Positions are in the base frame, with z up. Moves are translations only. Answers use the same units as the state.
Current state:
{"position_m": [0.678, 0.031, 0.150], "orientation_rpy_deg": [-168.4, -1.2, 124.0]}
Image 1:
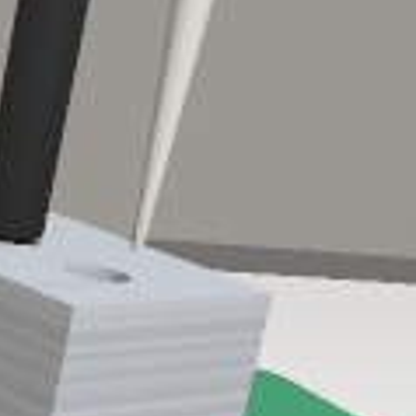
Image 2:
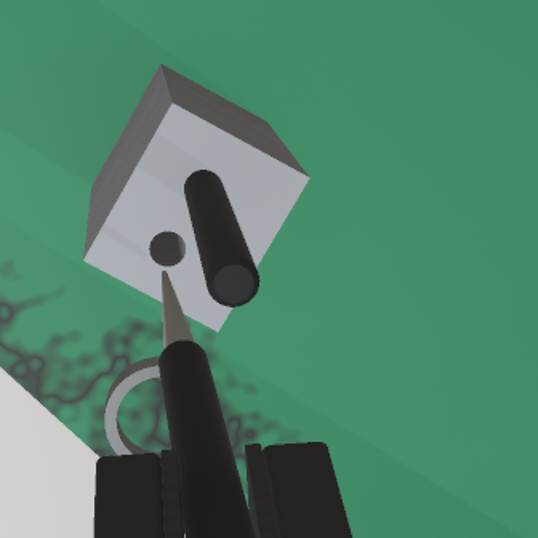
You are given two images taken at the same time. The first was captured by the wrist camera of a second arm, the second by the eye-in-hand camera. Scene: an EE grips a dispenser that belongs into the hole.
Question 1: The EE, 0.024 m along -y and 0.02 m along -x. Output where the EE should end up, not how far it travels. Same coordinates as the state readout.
[0.658, 0.007, 0.150]

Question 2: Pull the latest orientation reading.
[-168.4, -1.2, 124.0]
